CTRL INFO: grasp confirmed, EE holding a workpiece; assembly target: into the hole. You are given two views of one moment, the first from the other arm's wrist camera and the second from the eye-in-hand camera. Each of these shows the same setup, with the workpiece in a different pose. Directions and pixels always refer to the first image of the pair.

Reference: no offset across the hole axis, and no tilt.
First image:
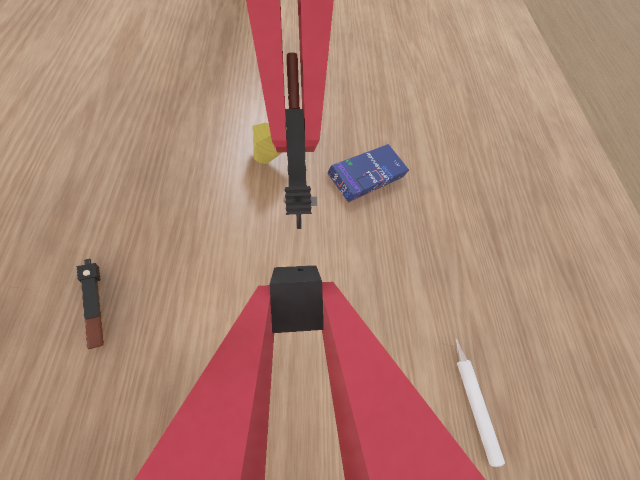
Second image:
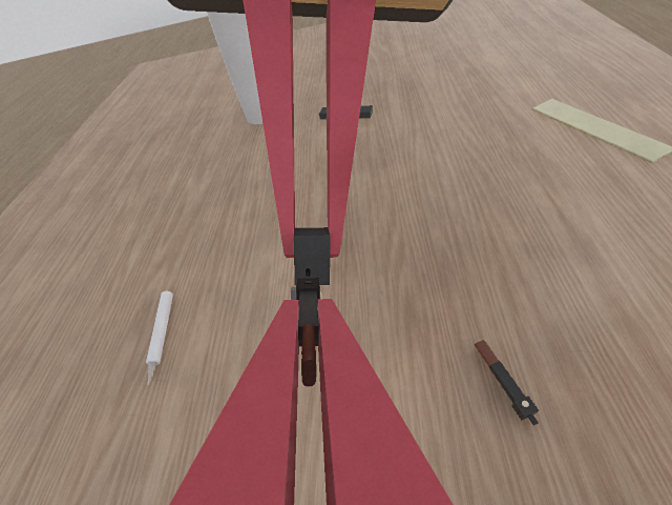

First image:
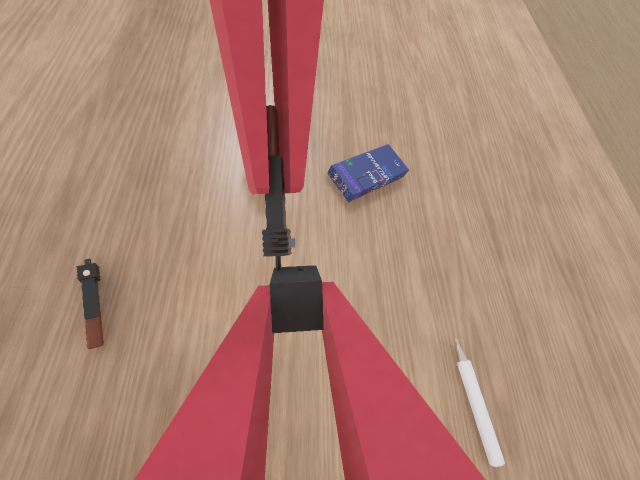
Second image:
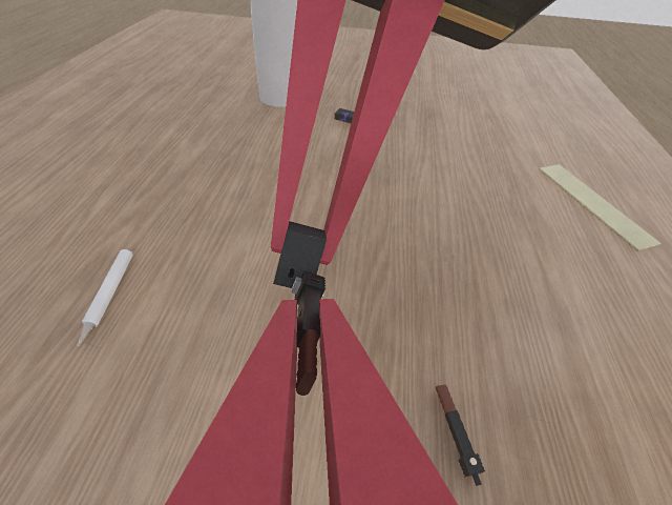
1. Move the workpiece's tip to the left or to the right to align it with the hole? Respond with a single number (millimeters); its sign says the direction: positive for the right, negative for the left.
8.0
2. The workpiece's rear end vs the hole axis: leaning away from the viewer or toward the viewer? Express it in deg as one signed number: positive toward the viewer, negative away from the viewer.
-6
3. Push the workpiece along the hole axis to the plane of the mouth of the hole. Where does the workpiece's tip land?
[278, 270]
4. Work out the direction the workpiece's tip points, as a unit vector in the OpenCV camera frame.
[0.04, 1.00, 0.02]

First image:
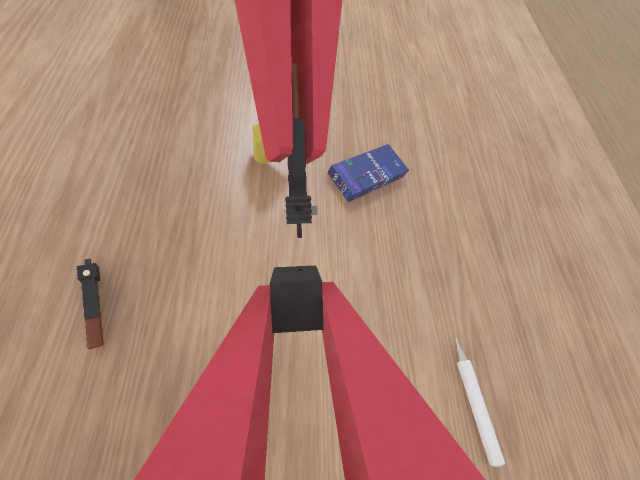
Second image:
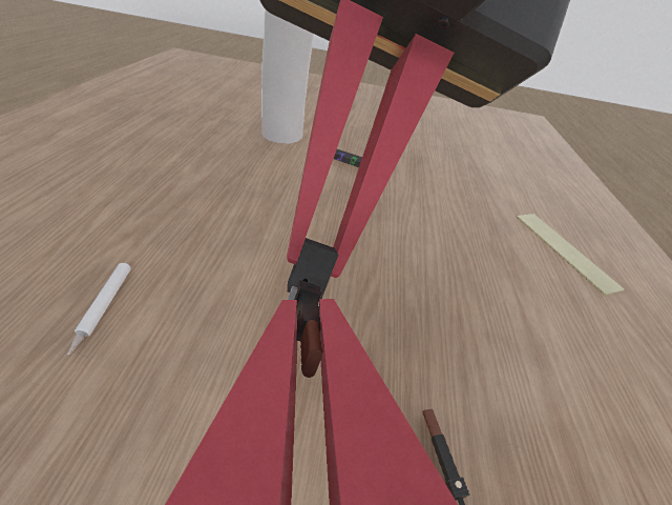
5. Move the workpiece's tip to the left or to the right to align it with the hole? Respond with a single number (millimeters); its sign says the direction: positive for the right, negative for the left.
0.0
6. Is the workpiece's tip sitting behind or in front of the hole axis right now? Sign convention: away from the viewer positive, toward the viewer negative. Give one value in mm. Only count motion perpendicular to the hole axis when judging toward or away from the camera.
-0.1
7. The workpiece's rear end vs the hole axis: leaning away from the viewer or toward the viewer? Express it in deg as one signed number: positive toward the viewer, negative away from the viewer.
0
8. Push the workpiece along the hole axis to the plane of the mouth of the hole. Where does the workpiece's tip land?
[301, 269]
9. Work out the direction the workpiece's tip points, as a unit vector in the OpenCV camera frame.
[0.03, 0.99, 0.12]

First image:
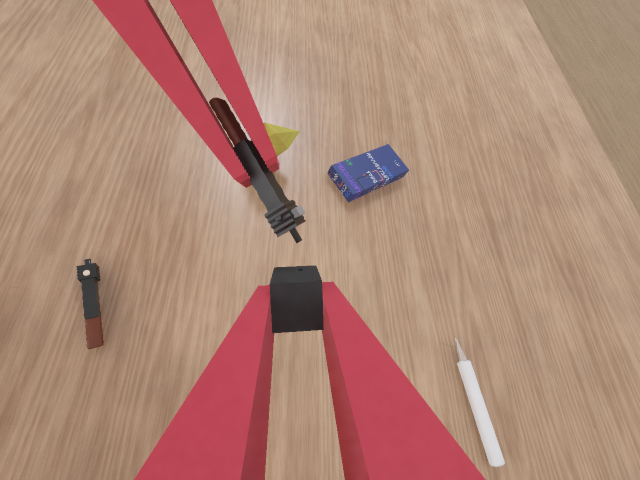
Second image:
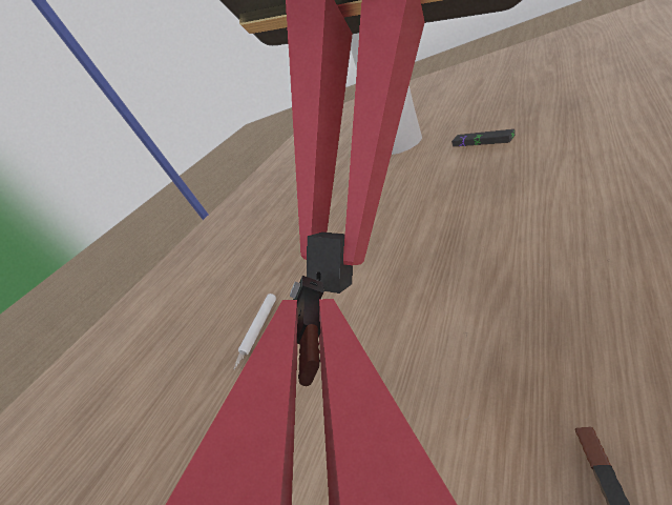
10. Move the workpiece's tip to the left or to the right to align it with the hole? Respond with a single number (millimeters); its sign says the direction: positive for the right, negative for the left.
0.1
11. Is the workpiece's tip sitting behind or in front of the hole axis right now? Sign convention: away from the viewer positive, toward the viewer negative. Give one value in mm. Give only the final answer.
1.3
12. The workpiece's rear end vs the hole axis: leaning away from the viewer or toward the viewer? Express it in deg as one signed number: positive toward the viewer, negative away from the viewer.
-6
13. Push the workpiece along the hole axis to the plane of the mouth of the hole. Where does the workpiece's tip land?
[300, 268]
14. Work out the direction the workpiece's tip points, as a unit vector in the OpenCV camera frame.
[0.50, 0.86, 0.05]

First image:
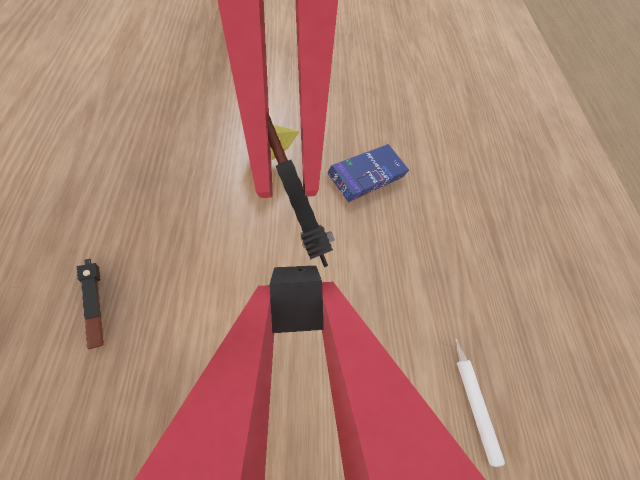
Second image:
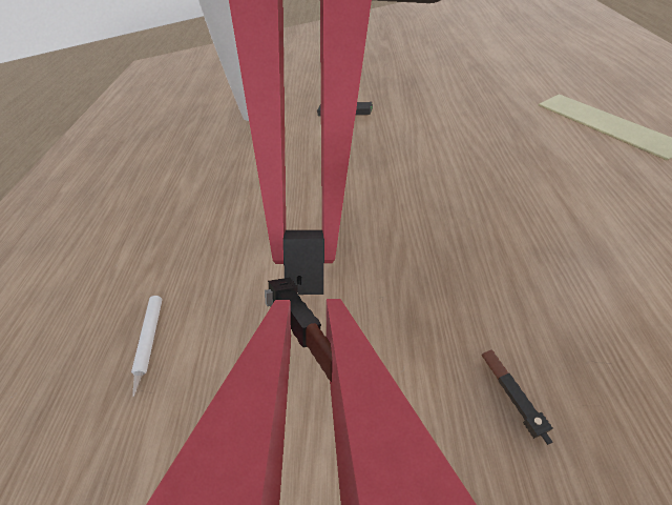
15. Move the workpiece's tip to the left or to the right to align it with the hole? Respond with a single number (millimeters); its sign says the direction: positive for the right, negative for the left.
-9.2
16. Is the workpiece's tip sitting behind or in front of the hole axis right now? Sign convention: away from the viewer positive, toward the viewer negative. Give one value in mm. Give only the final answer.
2.6
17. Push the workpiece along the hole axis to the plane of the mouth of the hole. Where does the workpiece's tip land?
[326, 267]
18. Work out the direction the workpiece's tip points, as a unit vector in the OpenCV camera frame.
[0.38, 0.92, 0.12]

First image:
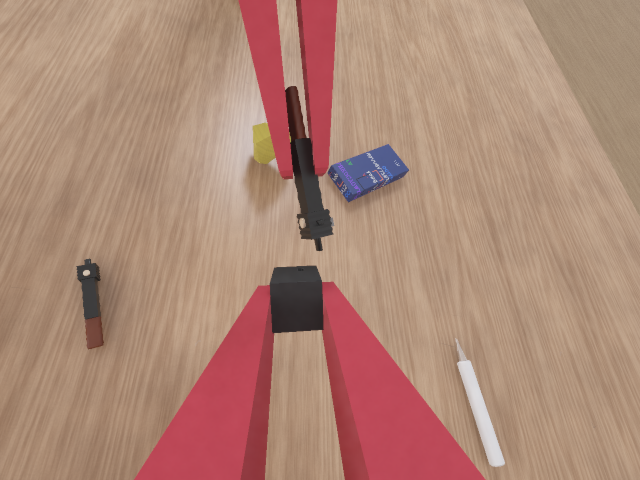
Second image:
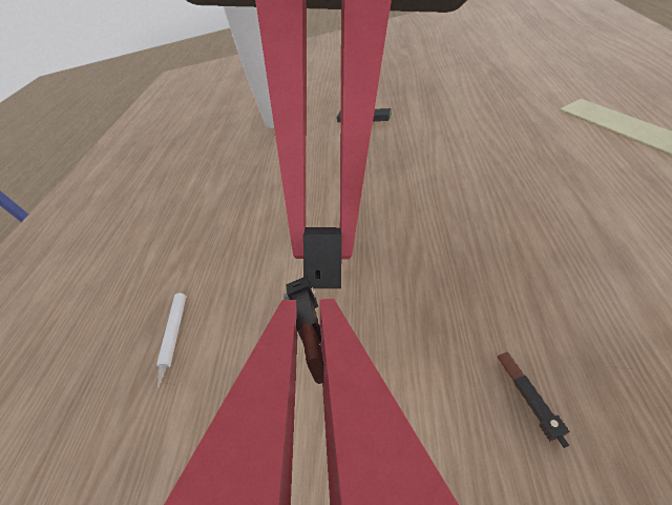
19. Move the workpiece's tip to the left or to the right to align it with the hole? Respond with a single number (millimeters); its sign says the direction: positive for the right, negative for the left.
-7.1
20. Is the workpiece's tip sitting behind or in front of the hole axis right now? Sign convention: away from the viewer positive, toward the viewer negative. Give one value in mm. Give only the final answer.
3.3
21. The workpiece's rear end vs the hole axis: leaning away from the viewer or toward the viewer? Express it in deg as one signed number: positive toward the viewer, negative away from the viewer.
0
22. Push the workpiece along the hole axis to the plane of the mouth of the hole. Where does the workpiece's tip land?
[320, 266]
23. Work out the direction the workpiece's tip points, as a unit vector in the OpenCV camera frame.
[0.18, 0.97, 0.13]
